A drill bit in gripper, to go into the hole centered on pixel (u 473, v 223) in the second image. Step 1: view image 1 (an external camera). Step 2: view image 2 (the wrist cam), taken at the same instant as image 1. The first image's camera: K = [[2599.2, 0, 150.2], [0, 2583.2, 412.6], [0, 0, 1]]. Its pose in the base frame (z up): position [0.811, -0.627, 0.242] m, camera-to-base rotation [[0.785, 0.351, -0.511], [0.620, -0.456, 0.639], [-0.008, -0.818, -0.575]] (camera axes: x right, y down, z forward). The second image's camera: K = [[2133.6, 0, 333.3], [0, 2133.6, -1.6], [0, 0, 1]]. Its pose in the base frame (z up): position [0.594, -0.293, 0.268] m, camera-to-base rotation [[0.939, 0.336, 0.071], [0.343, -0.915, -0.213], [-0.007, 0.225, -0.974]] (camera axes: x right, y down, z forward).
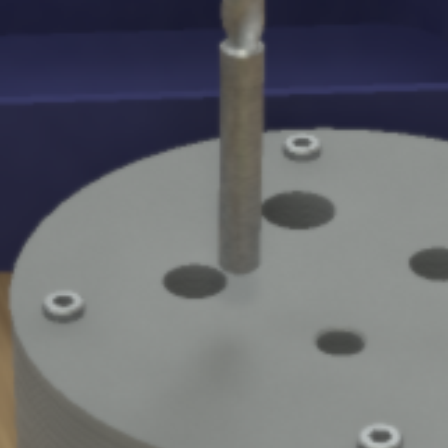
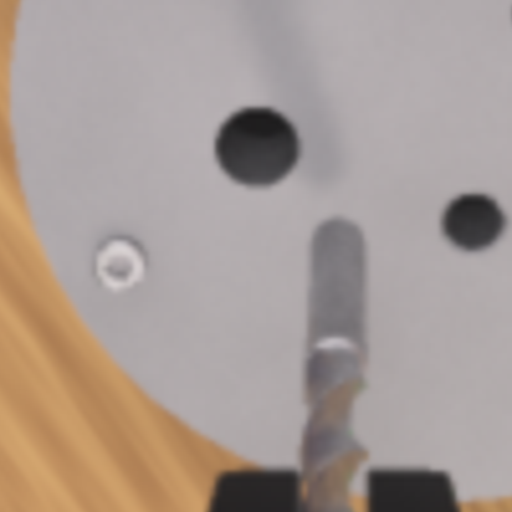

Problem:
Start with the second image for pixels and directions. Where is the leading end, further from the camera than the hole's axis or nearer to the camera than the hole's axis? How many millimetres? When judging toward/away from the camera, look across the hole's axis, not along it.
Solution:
nearer, 2.3 mm
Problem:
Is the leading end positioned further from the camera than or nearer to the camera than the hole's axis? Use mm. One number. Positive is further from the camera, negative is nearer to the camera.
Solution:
-2.3
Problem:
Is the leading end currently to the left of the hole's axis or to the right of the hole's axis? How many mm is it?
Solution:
left, 15.6 mm
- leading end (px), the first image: (239, 266)
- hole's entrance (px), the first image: (340, 340)
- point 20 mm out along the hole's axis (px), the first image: (345, 222)
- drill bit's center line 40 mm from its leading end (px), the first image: (242, 17)
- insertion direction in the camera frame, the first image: [0.01, 0.82, 0.58]
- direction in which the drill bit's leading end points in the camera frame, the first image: [0.01, 0.82, 0.58]
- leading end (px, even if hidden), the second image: (337, 242)
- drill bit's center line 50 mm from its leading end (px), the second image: (335, 431)
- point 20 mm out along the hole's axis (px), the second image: (484, 284)
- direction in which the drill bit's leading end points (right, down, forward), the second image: [0.01, -0.22, 0.97]
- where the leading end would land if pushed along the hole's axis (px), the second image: (338, 215)
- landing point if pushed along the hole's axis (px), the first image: (238, 319)
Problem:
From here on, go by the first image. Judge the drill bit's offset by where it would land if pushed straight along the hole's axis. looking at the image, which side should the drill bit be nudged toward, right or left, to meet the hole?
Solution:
right
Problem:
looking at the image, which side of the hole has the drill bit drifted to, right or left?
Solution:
left
